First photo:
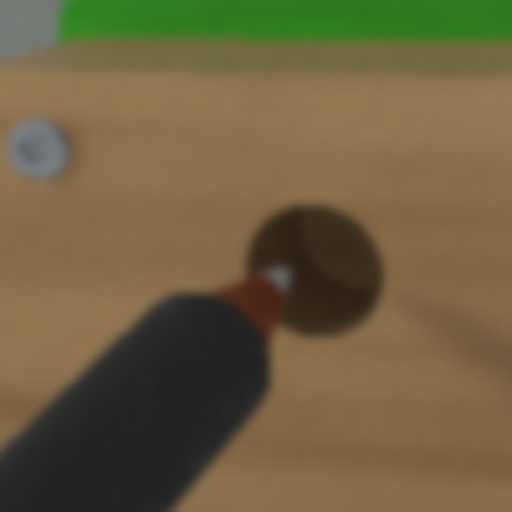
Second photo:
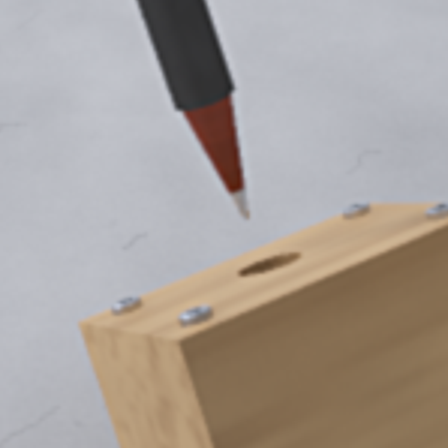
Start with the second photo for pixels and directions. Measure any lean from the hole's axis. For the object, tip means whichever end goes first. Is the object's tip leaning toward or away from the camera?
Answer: It's leaning away from the camera.

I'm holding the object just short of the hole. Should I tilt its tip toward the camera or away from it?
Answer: Toward the camera.

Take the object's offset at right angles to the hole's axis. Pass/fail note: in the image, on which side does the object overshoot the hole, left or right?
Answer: Left

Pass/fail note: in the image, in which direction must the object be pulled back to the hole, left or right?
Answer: Right

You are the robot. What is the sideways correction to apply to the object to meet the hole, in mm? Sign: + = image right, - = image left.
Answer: +1 mm

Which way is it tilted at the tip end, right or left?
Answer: right

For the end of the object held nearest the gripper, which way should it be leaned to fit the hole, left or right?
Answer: right

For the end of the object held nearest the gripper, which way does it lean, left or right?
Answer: left
